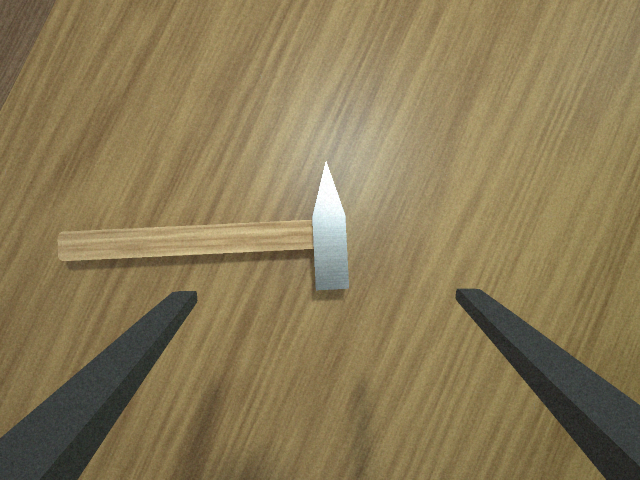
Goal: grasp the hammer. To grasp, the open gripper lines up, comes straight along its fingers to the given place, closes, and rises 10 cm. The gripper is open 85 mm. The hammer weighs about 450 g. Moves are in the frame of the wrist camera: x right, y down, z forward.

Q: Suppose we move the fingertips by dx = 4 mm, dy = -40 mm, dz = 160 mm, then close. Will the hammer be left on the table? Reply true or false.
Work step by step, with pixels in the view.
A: Open fingertips: [277, 213] and [379, 213]
Their height above the table: 7 mm
Way in: clear.
The fingers overlap it by 21 mm from their tips.
Width at the pads: 25 mm
Once gripped, the pads press on it head-on.
Weight: about 450 g
Center of mass: [313, 238]
The pads can hold that.
Answer: false

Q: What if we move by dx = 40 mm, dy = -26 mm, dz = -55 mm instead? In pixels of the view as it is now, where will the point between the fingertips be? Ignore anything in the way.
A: [594, 188]

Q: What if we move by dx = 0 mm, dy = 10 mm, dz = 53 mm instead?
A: [324, 296]

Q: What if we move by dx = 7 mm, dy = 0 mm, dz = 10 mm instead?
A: [344, 289]

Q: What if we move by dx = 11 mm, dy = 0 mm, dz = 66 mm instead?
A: [344, 273]

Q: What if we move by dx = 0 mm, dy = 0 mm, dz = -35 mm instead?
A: [331, 321]

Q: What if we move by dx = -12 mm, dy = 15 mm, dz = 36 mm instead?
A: [298, 315]

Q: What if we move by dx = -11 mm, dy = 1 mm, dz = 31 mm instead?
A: [300, 285]
